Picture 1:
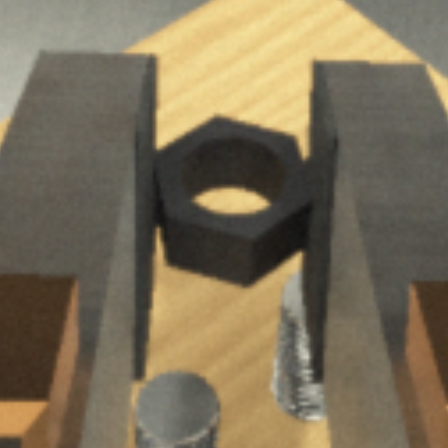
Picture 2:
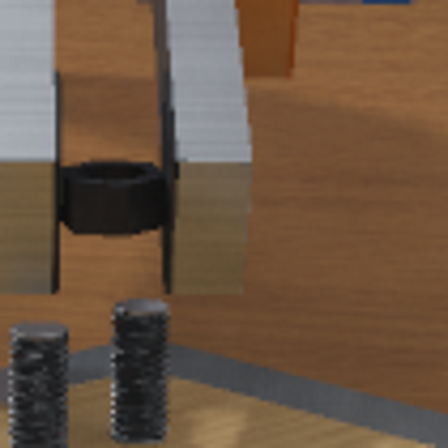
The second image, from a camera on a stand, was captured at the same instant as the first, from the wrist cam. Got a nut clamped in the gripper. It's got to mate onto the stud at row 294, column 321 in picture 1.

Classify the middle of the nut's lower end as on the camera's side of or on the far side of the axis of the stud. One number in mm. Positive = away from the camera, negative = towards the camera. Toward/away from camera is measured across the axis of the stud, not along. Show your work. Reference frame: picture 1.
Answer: Picture 1: bottom at (230, 226), stud at (321, 294)
Picture 2: bottom at (112, 223), stud at (39, 327)
Let g be the gap along the axis, d the offset away from picture 1's camera, and s the offset to the right in picture 1
s ≈ -9.0 mm
In picture 1 it looks 4.9 mm out along the axis: 0.57 g + 0.82 d + 0.05 s = 4.9
In picture 2 it looks 13.4 mm out along the axis: 0.97 g - 0.24 d + 0.02 s = 13.4
Solving: g = 13.3 mm, d = -2.7 mm
Answer: -2.7

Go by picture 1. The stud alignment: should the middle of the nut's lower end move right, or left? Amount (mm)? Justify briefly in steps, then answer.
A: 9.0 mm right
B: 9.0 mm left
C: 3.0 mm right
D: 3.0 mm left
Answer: Bottom at (230, 226), stud at (321, 294)
Gap along the axis ≈ 13.2 mm
Pushed straight on, it lands at (226, 310)
Its miss has a component of 93.1 px left
Scale that way ≈ 10.3 px/mm
Offset = 93.1 / 10.3 = 9.0 mm
Answer: A

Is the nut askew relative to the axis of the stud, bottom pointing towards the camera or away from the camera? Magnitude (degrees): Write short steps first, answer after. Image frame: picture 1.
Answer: If it were straight, the nut would be seen about 38° from end-on
It's seen about 41° from end-on
Its upper end leans 41 - 38 = 3° away from the camera, so its bottom points towards the camera
Answer: Towards, 3°

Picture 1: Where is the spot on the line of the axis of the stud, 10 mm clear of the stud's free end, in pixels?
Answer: (329, 232)

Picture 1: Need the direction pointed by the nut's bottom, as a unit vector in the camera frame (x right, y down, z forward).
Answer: [-0.11, 0.70, 0.71]

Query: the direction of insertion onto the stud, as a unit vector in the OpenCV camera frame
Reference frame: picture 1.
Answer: [-0.09, 0.66, 0.75]

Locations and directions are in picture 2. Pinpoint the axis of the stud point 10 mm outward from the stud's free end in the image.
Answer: (40, 251)

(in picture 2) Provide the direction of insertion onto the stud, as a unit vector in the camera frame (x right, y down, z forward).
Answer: [-0.02, 1.00, 0.08]

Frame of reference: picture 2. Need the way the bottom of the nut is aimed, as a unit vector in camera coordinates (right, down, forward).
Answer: [-0.01, 0.99, 0.13]

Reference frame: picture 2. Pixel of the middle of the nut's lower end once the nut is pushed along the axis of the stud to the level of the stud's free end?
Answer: (110, 324)

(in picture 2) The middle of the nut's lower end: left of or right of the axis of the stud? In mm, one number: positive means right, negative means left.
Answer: 9.2

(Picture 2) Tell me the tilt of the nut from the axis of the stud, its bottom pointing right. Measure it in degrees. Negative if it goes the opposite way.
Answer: 1
